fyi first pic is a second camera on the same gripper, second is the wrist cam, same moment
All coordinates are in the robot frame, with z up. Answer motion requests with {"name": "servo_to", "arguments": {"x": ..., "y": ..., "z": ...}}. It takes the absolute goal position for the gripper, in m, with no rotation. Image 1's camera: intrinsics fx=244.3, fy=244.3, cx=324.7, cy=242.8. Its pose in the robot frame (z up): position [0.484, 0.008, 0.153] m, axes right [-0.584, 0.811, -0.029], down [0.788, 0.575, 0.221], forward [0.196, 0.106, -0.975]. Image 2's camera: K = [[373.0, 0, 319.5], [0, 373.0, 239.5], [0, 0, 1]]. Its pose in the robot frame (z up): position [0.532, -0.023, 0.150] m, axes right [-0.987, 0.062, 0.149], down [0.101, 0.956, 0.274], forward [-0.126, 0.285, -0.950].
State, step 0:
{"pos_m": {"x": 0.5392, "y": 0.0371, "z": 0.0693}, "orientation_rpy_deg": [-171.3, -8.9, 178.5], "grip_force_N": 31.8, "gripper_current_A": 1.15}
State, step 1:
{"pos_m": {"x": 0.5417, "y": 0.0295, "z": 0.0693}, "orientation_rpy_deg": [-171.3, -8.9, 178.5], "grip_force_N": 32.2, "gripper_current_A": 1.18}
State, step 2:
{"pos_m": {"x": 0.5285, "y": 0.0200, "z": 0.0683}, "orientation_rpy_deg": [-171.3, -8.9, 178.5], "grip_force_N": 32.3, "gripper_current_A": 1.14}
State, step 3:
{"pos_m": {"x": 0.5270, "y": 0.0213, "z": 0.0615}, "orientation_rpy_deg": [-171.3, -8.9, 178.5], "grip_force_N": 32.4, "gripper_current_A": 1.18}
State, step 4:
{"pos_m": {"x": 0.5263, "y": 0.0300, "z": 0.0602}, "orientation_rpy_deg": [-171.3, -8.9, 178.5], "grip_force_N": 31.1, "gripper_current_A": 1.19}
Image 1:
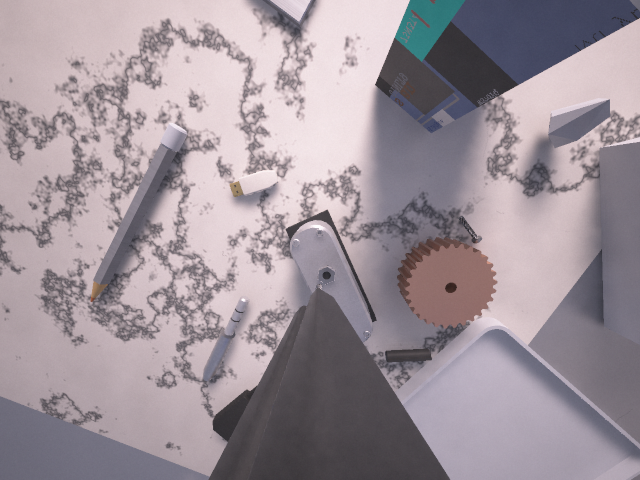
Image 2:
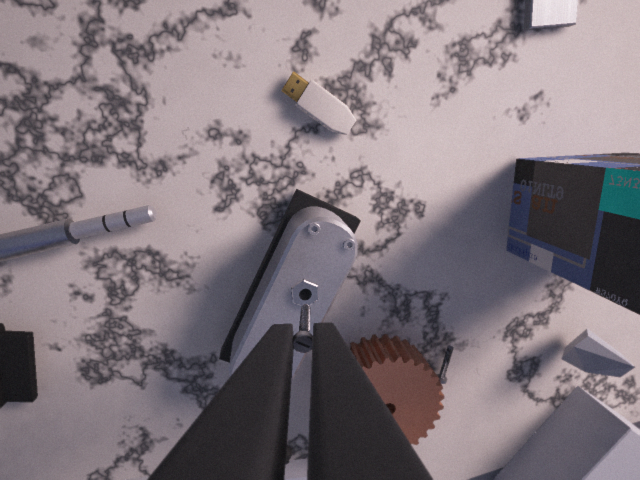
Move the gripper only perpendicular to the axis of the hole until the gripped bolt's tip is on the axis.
{"name": "servo_to", "arguments": {"x": 0.5249, "y": 0.0328, "z": 0.0602}}
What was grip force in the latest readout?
31.1 N
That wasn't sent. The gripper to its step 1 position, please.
{"name": "servo_to", "arguments": {"x": 0.5417, "y": 0.0295, "z": 0.0693}}
